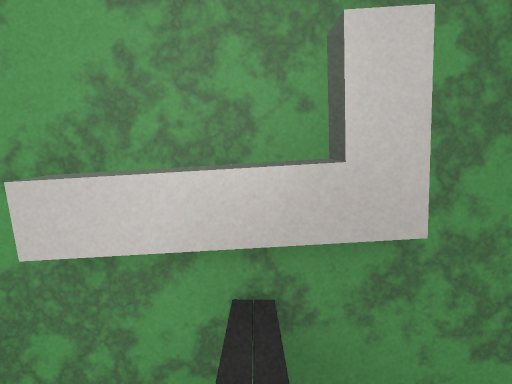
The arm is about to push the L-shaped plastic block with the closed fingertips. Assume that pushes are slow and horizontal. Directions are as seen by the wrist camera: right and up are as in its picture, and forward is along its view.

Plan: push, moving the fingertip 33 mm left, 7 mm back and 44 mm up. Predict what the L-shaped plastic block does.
It slides, and turns clockwise by about 15° (seen from above).
